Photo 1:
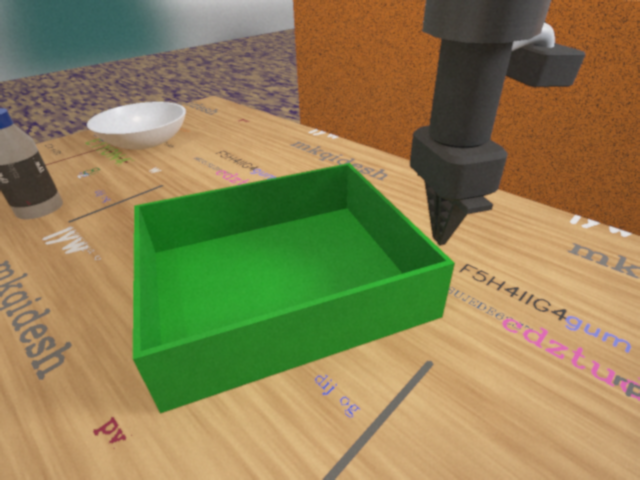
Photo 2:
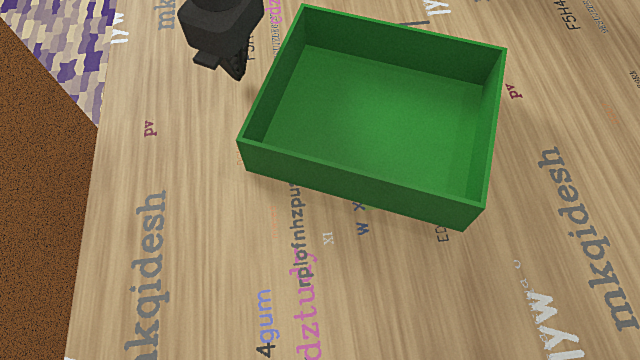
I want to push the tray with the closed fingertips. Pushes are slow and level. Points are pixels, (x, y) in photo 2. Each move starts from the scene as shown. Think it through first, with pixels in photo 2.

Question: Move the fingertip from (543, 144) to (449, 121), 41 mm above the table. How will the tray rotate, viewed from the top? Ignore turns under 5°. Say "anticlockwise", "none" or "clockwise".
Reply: Center of mass: (375, 115)
Looking along the push, its line passes 3 mm left of the center of mass.
That leaves almost no lever to turn it.
Answer: none

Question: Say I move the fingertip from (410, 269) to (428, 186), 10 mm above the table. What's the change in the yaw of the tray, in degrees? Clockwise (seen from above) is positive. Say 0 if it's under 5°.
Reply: Center of mass: (375, 115)
Looking along the push, its line passes 64 mm right of the center of mass.
Pushing on the right turns it counterclockwise.
Answer: -14

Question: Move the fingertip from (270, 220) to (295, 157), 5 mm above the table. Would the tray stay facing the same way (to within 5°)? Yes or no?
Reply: Center of mass: (375, 115)
Looking along the push, its line passes 61 mm left of the center of mass.
Pushing on the left turns it clockwise.
Answer: No
